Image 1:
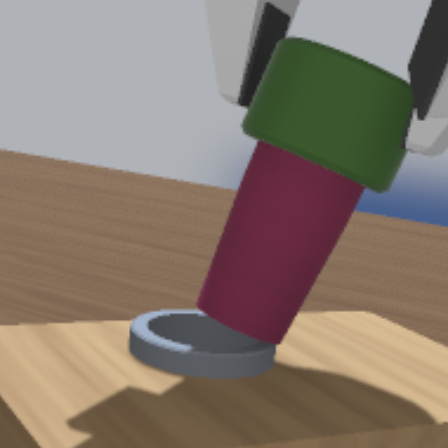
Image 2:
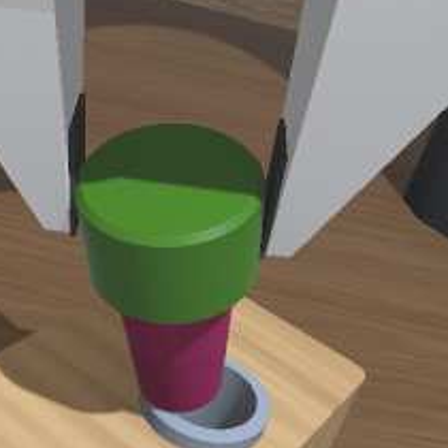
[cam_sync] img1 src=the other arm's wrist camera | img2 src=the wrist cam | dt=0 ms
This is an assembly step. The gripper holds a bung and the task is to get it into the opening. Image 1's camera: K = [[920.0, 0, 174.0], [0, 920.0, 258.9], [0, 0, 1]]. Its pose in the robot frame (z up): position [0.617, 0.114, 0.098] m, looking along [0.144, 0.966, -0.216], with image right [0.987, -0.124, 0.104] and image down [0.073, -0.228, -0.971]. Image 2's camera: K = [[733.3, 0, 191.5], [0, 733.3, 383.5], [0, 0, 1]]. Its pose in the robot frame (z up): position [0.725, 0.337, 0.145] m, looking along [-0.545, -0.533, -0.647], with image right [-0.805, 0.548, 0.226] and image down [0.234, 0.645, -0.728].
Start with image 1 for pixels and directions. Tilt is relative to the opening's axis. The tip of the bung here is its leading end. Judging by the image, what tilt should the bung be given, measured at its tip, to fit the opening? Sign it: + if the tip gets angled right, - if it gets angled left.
17°

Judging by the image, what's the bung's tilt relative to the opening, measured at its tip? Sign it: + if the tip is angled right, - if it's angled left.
-17°

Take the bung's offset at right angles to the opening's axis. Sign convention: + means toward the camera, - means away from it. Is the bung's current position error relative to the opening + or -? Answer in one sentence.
The error is +.

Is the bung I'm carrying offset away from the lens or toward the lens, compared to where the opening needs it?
It's offset toward the lens.

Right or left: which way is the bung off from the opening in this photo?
It's off to the right.

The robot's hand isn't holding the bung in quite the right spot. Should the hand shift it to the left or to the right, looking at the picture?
It should shift it to the left.

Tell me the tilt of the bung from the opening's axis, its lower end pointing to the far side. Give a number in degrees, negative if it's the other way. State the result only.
-6
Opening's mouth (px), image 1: [203, 330]
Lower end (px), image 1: [238, 322]
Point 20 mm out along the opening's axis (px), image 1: [217, 217]
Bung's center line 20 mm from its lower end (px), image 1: [287, 215]
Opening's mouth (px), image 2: [208, 392]
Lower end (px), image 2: [180, 378]
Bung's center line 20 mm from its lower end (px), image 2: [176, 306]
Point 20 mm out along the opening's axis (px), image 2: [235, 310]
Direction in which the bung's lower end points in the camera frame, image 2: [0.02, 0.60, 0.80]
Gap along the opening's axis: 2.6 mm
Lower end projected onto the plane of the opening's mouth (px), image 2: [177, 388]
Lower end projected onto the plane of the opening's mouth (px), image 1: [236, 337]

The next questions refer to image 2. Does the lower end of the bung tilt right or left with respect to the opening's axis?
Right
